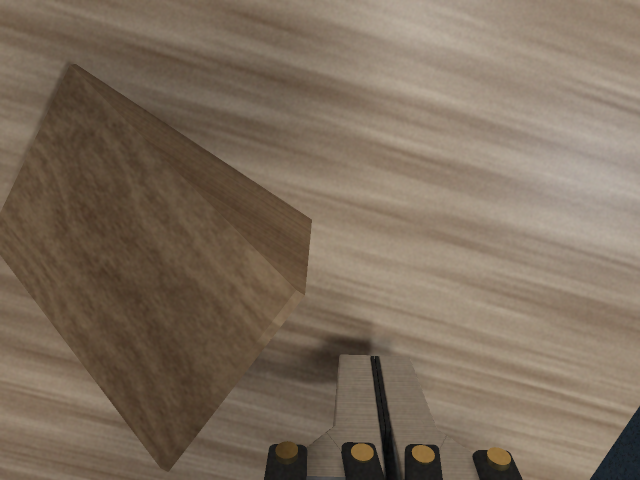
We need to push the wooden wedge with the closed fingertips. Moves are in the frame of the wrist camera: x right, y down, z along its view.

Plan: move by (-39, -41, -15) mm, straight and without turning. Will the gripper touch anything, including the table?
Yes.
